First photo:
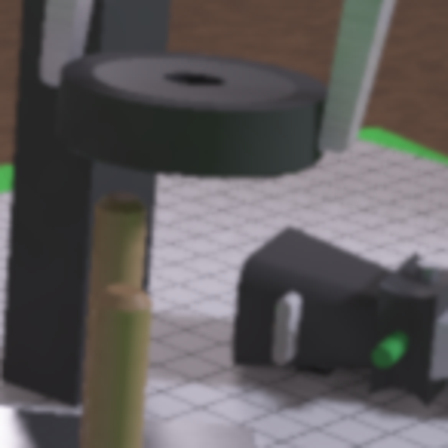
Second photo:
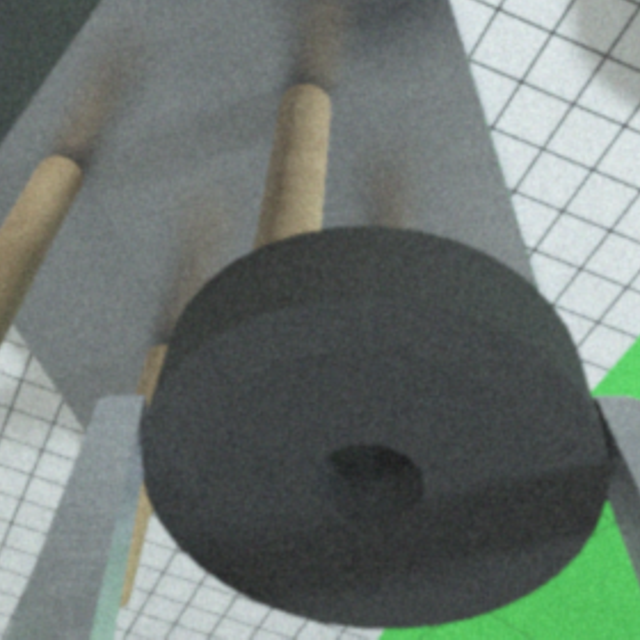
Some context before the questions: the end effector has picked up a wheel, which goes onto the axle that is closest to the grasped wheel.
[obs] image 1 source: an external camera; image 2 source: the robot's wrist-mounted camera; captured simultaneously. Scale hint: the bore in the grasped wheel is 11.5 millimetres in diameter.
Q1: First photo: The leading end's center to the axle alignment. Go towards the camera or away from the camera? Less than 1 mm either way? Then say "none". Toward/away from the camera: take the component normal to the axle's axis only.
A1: away
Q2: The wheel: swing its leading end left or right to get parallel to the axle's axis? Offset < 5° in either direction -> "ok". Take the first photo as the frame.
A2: ok
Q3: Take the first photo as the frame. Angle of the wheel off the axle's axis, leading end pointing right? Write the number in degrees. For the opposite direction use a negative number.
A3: 0
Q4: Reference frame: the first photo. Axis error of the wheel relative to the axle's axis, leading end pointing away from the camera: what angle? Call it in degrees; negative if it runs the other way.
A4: -2
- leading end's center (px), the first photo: (188, 146)
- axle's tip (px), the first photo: (122, 196)
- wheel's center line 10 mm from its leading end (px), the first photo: (193, 93)
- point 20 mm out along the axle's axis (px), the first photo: (129, 92)
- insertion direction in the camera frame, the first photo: [-0.05, 0.97, 0.25]
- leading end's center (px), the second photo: (369, 393)
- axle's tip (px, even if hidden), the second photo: (276, 316)
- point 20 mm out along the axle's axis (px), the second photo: (259, 445)
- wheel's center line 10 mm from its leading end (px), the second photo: (369, 463)
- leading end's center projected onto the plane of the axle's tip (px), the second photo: (369, 322)
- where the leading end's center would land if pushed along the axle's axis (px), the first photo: (183, 207)
